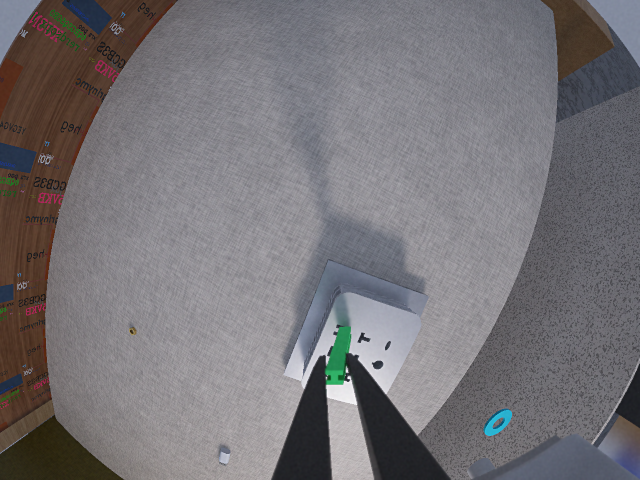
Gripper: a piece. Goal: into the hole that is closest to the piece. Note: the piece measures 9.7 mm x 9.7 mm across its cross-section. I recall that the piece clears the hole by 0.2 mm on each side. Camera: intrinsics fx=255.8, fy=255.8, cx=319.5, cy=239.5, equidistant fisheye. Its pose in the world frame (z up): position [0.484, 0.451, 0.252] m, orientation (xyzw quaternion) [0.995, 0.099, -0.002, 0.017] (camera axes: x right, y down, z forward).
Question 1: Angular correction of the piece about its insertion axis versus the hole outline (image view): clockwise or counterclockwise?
clockwise
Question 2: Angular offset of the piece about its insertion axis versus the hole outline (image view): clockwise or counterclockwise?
counterclockwise
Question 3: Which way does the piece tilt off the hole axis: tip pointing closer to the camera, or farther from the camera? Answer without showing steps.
farther
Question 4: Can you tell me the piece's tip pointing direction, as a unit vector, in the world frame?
[0.17, -0.01, -0.99]
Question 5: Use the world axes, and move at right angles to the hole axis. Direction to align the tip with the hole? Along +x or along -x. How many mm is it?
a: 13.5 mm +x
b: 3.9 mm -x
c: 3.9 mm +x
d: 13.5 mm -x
b
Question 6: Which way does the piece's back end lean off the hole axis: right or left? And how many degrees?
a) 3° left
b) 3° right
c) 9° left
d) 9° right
c
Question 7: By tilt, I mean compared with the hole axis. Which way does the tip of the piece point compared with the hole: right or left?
Right
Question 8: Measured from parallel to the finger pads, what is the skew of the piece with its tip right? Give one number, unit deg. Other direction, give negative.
10
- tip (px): (345, 332)
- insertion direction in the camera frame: [0.01, -0.03, 1.00]
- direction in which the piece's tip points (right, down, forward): [0.17, 0.02, 0.99]
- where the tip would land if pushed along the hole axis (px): (345, 330)
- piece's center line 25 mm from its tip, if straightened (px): (348, 344)
